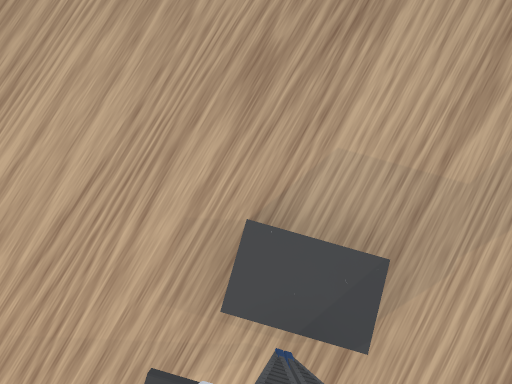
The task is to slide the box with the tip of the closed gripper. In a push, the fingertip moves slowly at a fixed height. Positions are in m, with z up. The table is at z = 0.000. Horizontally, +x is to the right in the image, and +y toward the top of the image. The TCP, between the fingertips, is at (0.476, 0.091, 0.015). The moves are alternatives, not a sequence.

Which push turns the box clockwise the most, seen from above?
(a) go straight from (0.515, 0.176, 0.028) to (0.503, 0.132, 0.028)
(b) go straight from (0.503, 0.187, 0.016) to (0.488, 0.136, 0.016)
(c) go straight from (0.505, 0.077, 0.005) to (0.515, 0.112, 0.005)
(a)

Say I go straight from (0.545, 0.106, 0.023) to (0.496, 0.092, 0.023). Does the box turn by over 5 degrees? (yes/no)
yes

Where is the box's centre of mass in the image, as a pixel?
(302, 281)

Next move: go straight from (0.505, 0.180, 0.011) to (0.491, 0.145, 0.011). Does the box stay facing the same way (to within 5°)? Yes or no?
Yes

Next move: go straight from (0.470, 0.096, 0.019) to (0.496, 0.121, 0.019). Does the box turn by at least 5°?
Yes.

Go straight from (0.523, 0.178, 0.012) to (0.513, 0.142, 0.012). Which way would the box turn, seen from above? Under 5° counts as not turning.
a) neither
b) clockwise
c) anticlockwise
b
